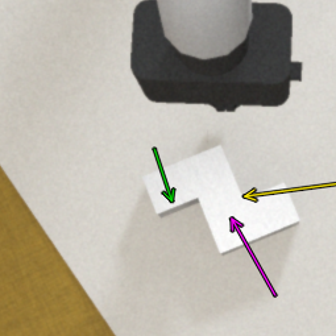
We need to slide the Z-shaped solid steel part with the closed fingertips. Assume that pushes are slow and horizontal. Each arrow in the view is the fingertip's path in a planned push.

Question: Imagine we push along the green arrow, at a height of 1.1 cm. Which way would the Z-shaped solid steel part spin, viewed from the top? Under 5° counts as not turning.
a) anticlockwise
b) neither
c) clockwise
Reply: a

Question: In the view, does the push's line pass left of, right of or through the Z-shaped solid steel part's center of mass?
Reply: Left of it

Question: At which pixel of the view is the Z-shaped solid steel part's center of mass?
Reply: (221, 200)
